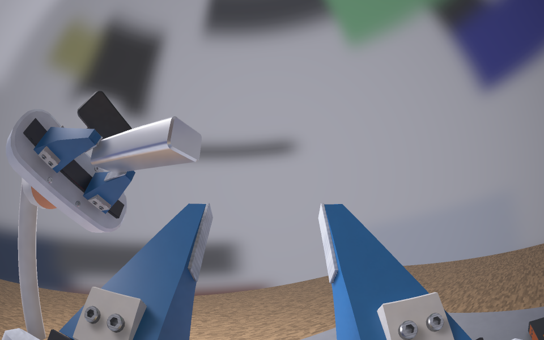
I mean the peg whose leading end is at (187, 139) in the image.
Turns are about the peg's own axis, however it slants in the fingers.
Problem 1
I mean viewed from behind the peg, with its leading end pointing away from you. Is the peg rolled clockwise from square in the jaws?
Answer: yes
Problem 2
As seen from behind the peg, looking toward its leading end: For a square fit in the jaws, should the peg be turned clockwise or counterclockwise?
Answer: counterclockwise
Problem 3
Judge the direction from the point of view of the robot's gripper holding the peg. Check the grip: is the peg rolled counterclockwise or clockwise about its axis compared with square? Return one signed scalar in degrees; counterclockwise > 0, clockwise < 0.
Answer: -24
